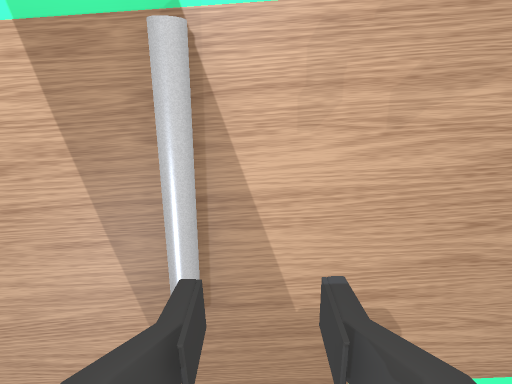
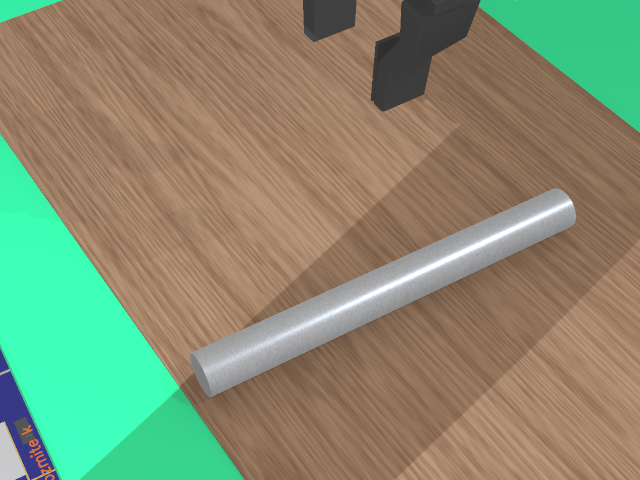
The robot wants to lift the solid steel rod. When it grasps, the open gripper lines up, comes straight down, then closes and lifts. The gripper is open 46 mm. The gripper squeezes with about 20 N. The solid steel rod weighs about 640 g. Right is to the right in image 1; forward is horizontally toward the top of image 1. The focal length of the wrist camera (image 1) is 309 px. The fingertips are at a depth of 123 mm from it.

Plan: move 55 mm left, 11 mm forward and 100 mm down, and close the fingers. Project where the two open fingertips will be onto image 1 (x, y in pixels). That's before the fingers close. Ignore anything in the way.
(147, 193) and (213, 192)

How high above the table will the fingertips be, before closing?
8 mm

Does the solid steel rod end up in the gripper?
Yes.

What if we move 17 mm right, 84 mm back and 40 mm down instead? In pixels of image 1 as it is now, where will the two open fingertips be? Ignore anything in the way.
(250, 373) and (325, 372)

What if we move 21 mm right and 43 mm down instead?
(256, 249) and (343, 247)
